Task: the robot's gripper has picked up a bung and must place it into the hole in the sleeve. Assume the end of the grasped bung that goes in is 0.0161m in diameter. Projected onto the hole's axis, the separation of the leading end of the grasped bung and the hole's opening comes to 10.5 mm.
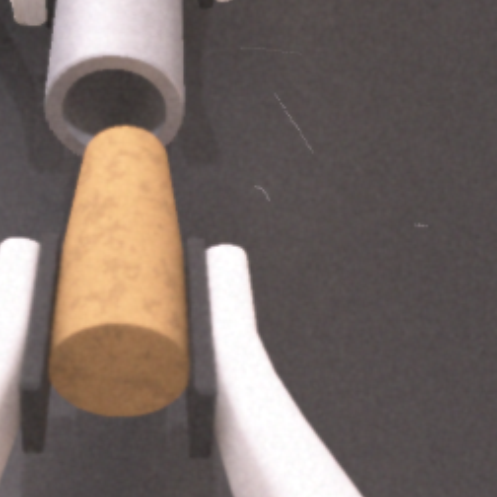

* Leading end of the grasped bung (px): [125, 161]
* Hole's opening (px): [114, 112]
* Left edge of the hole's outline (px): [61, 109]
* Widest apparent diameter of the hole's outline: 105 px
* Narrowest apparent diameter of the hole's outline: 83 px
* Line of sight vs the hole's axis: 38 deg
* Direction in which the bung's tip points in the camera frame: [0.02, -0.72, 0.69]
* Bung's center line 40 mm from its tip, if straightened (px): [117, 377]
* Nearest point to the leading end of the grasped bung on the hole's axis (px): [112, 157]
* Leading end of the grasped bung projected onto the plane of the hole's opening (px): [127, 116]
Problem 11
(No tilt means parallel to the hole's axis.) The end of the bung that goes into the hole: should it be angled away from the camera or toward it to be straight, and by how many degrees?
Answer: Toward the camera, 4°
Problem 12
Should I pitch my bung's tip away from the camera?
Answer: No.
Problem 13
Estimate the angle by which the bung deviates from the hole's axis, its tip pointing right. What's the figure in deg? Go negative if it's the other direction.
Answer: 0
